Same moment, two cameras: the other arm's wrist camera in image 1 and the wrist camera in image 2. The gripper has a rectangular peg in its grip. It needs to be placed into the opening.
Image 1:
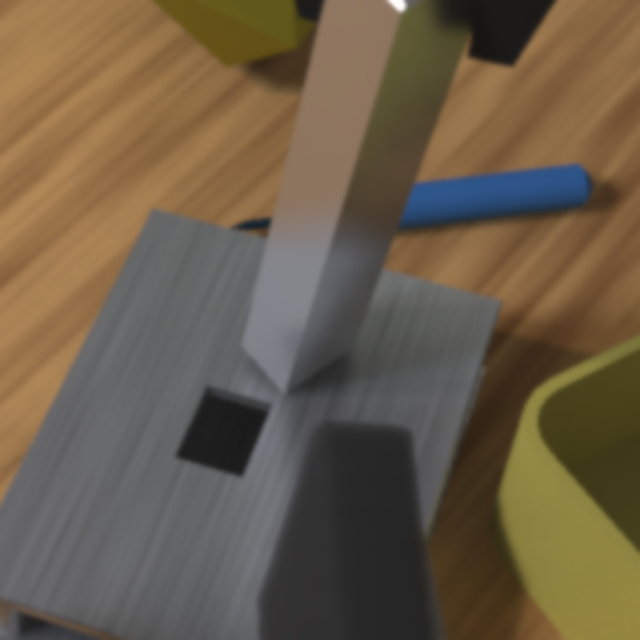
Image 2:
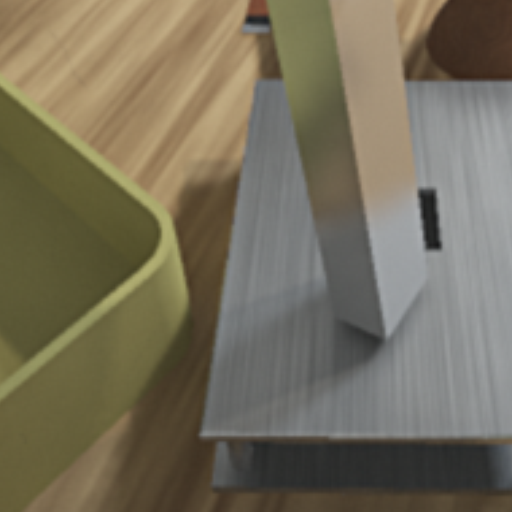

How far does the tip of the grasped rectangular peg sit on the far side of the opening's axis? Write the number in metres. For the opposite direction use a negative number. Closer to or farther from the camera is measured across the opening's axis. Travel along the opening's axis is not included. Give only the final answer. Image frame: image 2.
-0.0228
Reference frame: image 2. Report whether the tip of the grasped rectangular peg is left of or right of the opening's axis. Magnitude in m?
left, 0.0055 m
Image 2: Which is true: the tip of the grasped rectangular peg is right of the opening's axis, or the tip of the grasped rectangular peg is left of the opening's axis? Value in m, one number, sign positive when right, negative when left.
-0.0055
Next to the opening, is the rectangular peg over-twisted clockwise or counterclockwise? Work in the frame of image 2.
clockwise
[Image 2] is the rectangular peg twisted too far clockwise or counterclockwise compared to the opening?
clockwise
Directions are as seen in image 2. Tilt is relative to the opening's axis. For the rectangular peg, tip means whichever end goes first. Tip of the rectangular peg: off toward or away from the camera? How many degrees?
Toward, 6°
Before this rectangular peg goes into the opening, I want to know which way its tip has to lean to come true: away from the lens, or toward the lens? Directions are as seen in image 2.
Away from the lens
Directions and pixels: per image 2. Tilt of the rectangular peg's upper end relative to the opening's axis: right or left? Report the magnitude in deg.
left, 8°
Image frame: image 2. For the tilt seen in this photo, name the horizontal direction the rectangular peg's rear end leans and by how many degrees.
Left, 8°
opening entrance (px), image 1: (224, 430)
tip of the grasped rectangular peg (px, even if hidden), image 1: (297, 348)
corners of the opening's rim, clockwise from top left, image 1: (206, 385), (273, 404), (242, 477), (174, 457)
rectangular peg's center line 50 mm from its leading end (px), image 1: (344, 195)
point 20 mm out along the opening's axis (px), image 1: (227, 364)
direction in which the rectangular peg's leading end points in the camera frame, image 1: [-0.08, 0.44, 0.90]
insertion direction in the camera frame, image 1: [0.01, 0.57, 0.82]
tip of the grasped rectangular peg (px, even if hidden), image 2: (381, 297)
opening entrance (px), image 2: (410, 217)
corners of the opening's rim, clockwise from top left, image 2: (381, 187), (436, 187), (442, 250), (382, 250)
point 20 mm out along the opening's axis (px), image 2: (414, 159)
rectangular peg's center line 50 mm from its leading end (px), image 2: (350, 110)
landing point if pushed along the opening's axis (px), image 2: (381, 302)
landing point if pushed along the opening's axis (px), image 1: (296, 354)
